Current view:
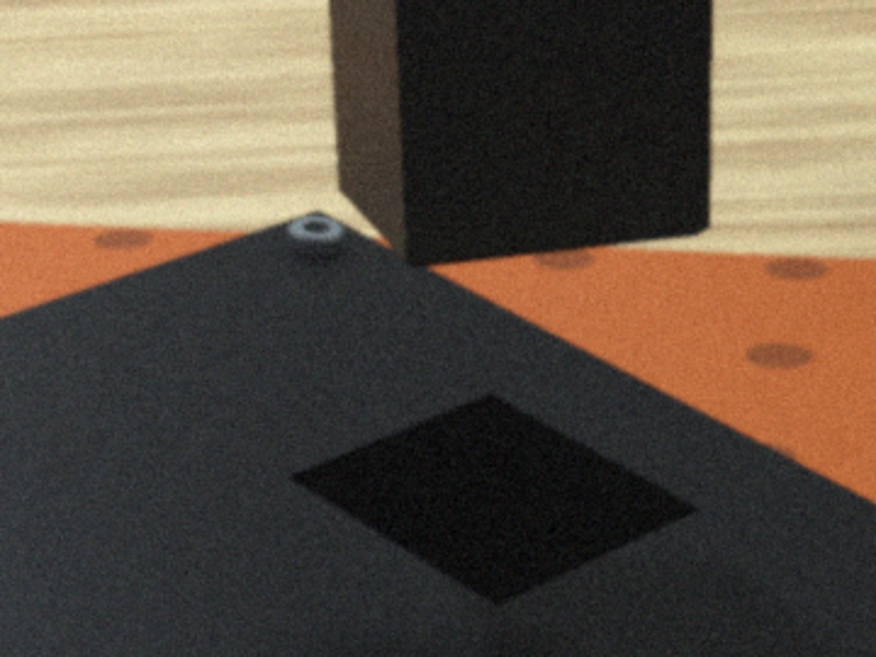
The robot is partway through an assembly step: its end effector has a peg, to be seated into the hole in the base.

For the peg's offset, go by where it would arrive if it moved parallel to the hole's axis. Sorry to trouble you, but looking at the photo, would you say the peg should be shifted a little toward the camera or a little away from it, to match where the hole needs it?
away

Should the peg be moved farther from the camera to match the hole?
Yes

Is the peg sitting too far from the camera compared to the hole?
No

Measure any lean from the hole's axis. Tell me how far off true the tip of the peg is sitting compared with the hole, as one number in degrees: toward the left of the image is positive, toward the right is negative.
-8.4°

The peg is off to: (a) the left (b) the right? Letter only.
a

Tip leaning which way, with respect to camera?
Toward the camera.

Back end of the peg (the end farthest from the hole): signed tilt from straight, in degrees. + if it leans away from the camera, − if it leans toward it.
9.8°

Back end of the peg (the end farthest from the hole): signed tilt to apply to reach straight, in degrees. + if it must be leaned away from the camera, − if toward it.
-9.8°
